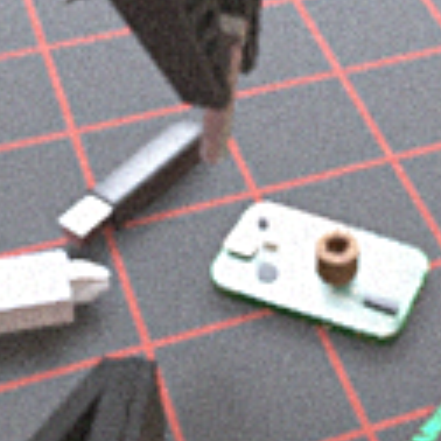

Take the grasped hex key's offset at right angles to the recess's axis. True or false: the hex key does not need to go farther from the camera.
True
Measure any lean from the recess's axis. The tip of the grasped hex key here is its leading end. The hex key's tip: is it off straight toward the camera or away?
Away, by 4°.
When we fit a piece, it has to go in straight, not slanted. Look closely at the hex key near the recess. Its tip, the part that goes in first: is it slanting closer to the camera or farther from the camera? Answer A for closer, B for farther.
B
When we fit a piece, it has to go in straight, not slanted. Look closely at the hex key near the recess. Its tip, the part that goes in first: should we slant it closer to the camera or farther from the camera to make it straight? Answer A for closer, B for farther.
A
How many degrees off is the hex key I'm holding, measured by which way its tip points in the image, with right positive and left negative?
-8°
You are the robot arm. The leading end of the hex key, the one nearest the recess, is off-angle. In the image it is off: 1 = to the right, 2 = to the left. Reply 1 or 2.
2
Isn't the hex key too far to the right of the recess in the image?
No
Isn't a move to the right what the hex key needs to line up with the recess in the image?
Yes
